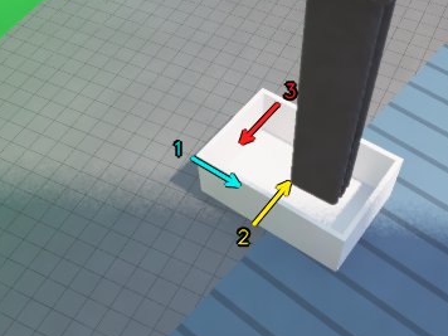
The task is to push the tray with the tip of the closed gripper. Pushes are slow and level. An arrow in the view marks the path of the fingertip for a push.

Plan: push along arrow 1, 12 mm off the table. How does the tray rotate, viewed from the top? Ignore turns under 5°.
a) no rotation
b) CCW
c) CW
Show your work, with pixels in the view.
The push goes from (192, 158) to (238, 184).
In the view, it goes mostly right.
The center of mass is at (297, 180). Projected to the push's height, it's at (296, 184).
The push's line passes below the center of mass.
Pushing right, below the center of mass, turns it counterclockwise.
Answer: b
